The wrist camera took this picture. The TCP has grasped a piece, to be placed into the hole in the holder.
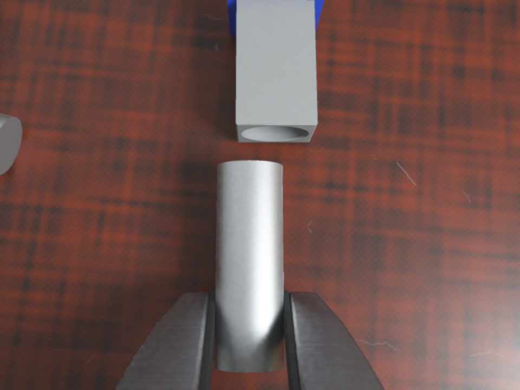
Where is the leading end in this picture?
x=249, y=166
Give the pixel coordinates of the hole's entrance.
x=275, y=134
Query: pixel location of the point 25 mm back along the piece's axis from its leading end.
x=249, y=250
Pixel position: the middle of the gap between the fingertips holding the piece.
x=249, y=300
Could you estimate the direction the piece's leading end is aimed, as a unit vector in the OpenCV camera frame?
[0.00, -0.99, 0.17]
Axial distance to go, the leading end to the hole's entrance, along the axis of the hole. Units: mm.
11.2 mm
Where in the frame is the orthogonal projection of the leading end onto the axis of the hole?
x=275, y=169
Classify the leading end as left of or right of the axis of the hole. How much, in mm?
7.7 mm left
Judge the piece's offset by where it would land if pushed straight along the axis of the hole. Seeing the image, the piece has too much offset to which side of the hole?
The left
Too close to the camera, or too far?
Too close.
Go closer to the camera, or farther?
Farther.
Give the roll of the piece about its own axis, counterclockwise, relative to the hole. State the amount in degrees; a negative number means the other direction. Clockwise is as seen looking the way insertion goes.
0.0
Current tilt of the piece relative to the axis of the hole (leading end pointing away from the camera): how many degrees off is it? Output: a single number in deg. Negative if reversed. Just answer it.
-0.3
